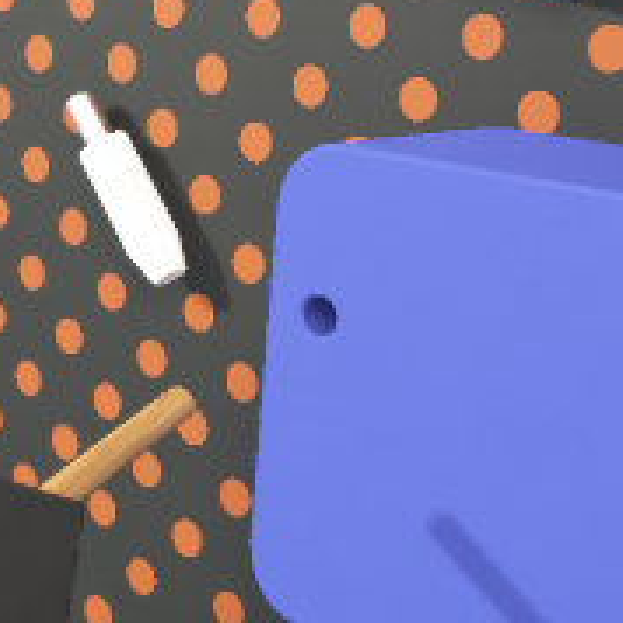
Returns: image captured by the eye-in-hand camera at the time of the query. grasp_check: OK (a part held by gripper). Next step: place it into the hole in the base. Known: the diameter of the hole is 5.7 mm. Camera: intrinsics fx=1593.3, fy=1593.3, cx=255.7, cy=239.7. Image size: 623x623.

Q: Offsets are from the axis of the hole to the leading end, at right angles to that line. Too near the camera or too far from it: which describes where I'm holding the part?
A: Too far from it.
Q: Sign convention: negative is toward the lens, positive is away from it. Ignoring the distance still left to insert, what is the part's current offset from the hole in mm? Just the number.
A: 9
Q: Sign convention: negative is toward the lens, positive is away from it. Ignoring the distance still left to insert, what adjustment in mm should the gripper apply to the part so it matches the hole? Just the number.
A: -9
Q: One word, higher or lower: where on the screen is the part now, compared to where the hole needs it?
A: lower
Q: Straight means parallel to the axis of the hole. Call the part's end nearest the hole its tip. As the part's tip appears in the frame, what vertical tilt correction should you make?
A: Tip tilted down
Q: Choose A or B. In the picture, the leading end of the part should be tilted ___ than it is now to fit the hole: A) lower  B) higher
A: A
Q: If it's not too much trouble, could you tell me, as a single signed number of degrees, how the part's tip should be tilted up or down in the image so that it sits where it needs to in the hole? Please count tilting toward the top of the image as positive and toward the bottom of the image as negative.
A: -15°
